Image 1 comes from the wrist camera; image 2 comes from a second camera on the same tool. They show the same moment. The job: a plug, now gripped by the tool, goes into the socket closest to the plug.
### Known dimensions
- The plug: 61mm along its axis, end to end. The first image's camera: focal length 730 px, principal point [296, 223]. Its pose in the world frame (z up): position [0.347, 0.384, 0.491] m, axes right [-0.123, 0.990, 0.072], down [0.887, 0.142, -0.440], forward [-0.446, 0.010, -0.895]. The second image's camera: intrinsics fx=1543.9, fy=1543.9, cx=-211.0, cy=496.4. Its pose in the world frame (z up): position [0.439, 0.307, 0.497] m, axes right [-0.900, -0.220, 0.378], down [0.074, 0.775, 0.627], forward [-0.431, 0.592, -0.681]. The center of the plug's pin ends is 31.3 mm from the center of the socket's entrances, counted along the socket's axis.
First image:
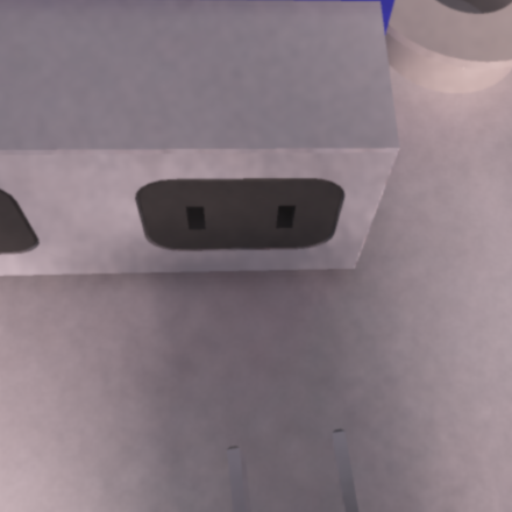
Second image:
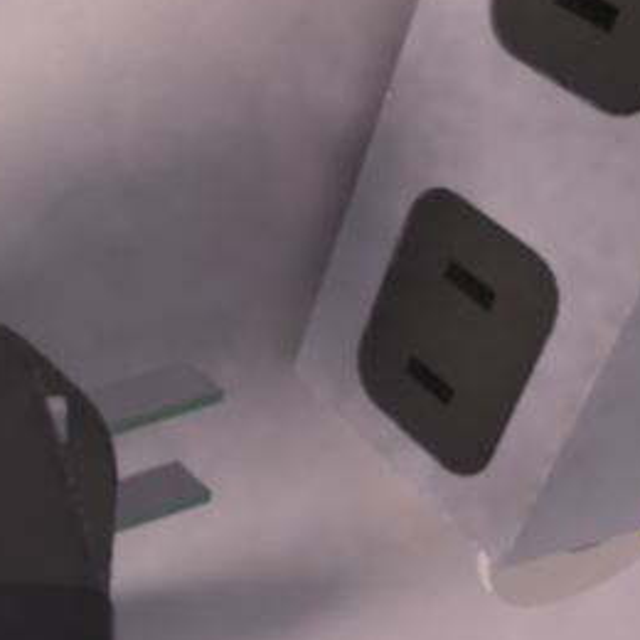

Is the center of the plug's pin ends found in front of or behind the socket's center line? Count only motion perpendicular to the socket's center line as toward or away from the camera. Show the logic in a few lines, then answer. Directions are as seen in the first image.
The first image: tip at [287, 441], socket at [241, 217]
The second image: tip at [201, 431], socket at [449, 334]
Let g be the gap along the axis, d the offset away from the first image's camera, and s the offset to the right in the first image
s ≈ 5.1 mm
In the first image it looks 27.6 mm out along the axis: 0.89 g + 0.45 d - 0.01 s = 27.6
In the second image it looks 4.3 mm across the axis (down is positive): -0.66 d + 0.75 s = 4.3
Solving: g = 31.4 mm, d = -0.7 mm
Answer: In front

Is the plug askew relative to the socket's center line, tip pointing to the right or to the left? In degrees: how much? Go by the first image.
5° left

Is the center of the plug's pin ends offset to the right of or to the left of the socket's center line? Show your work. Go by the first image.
Tip at [287, 441], socket at [241, 217]
Gap along the axis ≈ 31.3 mm
Pushed straight in, it lands at [277, 214]
Its miss has a component of 36.0 px to the right
Scale that way ≈ 7.05 px/mm
Offset = 36.0 / 7.05 = 5.1 mm
Answer: Right

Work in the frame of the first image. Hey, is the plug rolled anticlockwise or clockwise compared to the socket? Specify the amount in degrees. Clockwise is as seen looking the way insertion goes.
7° anticlockwise
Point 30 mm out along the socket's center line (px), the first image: [245, 433]
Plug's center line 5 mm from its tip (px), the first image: [292, 483]
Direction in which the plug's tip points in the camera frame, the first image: [-0.15, -0.89, 0.43]
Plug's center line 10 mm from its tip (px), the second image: [118, 457]
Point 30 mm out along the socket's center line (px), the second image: [219, 384]
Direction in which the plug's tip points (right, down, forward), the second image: [0.92, -0.28, 0.26]
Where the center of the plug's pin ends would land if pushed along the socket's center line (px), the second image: [438, 376]

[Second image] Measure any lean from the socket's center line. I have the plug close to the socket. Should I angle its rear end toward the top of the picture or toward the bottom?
Top

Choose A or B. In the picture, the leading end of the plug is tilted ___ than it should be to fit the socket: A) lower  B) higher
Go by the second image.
B
